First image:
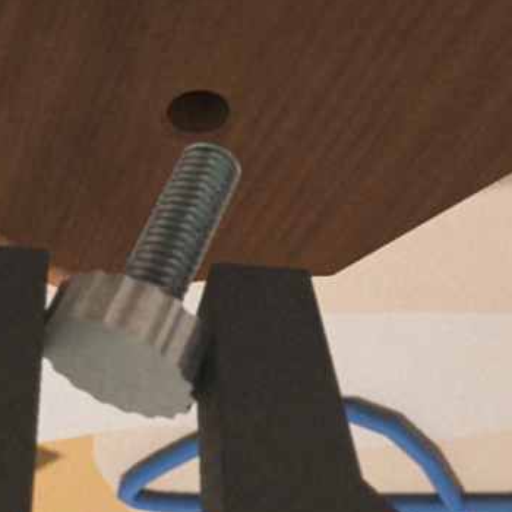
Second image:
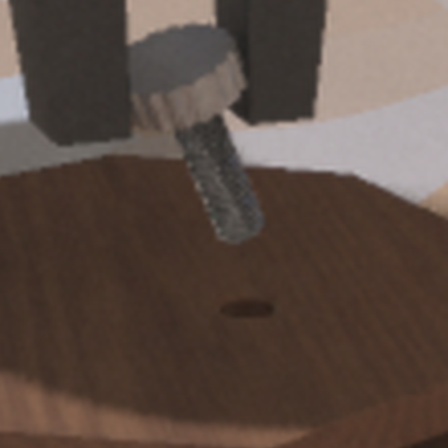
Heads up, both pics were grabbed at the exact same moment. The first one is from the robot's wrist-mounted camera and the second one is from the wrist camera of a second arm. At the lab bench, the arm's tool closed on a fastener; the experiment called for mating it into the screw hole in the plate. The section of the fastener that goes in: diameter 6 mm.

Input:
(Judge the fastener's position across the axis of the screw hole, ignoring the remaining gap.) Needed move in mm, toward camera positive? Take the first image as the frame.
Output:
-2.7 mm

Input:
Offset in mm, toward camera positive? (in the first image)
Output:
2.7 mm

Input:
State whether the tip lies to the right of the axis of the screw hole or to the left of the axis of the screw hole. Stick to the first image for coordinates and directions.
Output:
right

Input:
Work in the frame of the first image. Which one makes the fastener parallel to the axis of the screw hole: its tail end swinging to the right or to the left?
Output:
right

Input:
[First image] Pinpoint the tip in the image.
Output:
(212, 162)

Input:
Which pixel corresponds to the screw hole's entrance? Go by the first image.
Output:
(198, 117)

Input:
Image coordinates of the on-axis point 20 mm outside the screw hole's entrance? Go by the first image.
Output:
(206, 277)

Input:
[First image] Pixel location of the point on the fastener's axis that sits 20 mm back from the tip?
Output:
(131, 330)

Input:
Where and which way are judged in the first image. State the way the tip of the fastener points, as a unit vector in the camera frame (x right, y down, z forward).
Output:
[0.44, -0.73, 0.52]

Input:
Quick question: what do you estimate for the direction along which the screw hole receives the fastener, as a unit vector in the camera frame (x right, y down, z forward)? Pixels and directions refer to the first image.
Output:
[0.07, -0.77, 0.63]

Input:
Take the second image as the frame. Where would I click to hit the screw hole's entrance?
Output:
(247, 304)

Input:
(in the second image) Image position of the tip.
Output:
(241, 228)

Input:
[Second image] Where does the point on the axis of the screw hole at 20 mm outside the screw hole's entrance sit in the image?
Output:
(247, 146)

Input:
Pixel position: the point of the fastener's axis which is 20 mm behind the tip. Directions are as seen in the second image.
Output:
(183, 88)

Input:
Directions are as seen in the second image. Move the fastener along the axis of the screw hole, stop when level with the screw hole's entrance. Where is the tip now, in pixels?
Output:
(242, 295)

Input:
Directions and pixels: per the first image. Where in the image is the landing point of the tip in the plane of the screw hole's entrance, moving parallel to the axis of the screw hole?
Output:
(208, 98)

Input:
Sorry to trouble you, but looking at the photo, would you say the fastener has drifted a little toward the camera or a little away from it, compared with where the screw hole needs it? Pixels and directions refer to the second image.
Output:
away
